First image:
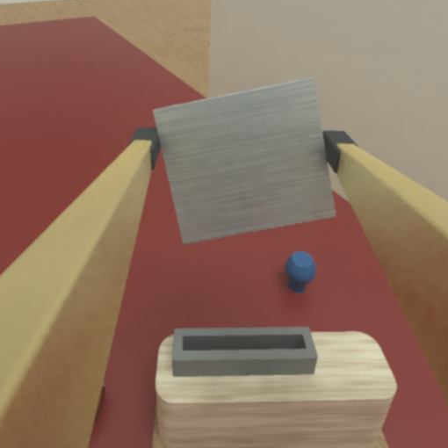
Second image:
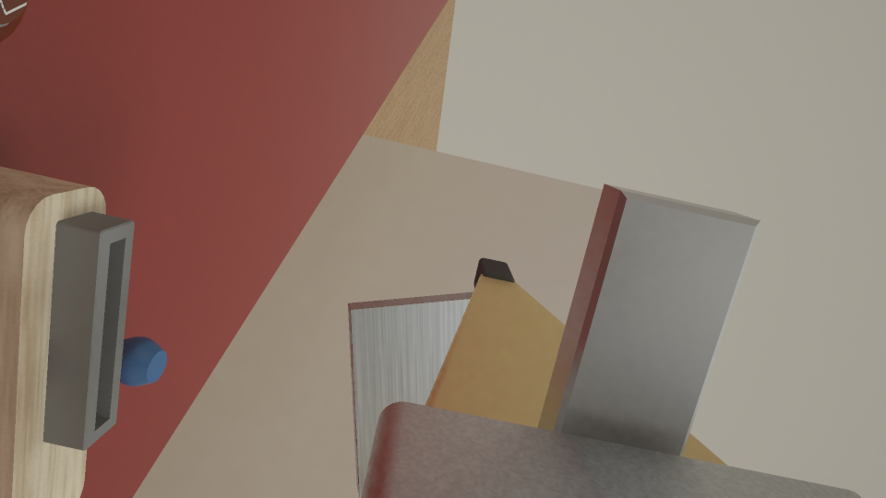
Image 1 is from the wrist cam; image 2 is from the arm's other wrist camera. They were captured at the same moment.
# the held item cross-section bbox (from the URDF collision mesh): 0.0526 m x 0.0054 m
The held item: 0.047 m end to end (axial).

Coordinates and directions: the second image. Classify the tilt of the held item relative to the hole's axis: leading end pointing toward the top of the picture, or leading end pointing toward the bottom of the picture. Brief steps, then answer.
Leading end at [353, 402]
10 mm back along its center line: [391, 397]
If it were straight, that would be at [391, 411]
The difference has a component of 13.0 px toward the top of the picture
At about 3.97 px/mm, that's 13.0 / 3.97 = 3.3 mm
Its tail end leans asin(3.3 / 10) = 19° that way, so its leading end points toward the bottom of the picture
Answer: Down
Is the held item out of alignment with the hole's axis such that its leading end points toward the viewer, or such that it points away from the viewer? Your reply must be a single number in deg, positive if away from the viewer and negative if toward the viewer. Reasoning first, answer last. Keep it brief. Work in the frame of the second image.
If it were straight, the held item would be seen about 85° from end-on
It's seen about 94° from end-on
Its tail end leans 94 - 85 = 9° away from the viewer, so its leading end points toward the viewer
Answer: -9
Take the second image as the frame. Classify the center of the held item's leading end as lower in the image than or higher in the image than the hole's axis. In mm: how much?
Lower, 3.2 mm
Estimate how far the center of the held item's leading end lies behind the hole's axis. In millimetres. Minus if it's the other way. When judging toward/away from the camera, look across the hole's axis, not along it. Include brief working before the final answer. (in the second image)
The second image: leading end at [353, 402], hole at [109, 336]
The first image: leading end at [258, 227], hole at [243, 342]
Let g be the gap along the axis, d the offset away from the second image's camera, and s the offset downward in the second image
s ≈ 3.2 mm
In the second image it looks 58.9 mm out along the axis: 0.9 g + 0.44 d = 58.9
In the first image it looks 35.3 mm out along the axis: 0.59 g + 0.77 d - 0.25 s = 35.3
Solving: g = 68.0 mm, d = -5.2 mm
Answer: -5.2
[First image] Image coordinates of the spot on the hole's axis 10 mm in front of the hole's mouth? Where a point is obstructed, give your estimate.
[245, 326]
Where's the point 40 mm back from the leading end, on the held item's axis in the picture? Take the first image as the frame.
[236, 115]
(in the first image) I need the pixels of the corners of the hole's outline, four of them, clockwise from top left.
[182, 335], [302, 334], [306, 348], [182, 350]
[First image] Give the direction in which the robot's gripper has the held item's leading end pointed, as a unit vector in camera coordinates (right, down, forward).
[0.20, 0.97, 0.14]
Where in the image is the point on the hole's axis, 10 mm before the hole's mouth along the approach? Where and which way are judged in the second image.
[146, 344]
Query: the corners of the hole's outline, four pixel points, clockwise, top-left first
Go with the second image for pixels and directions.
[110, 243], [125, 237], [109, 418], [94, 431]
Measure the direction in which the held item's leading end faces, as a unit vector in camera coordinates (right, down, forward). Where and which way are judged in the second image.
[-0.97, 0.07, -0.24]
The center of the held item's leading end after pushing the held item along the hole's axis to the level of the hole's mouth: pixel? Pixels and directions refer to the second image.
[95, 345]
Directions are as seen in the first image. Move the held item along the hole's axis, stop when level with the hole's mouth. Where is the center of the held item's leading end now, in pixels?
[245, 356]
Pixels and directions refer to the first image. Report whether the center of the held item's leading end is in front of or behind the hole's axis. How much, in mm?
In front, 6.2 mm
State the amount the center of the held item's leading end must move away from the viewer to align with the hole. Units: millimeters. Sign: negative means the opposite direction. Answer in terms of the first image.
6.2
